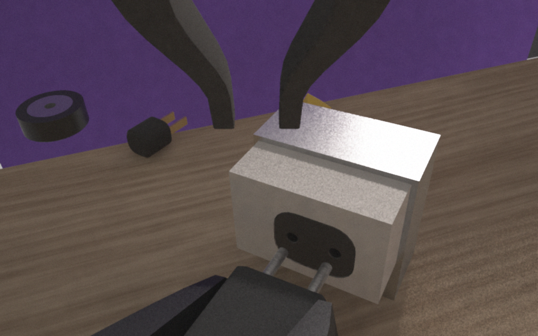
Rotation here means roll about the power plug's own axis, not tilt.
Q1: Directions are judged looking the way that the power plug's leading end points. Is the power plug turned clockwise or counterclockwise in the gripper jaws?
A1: Clockwise
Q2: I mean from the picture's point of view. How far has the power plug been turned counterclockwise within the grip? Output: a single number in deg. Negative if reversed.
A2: -12
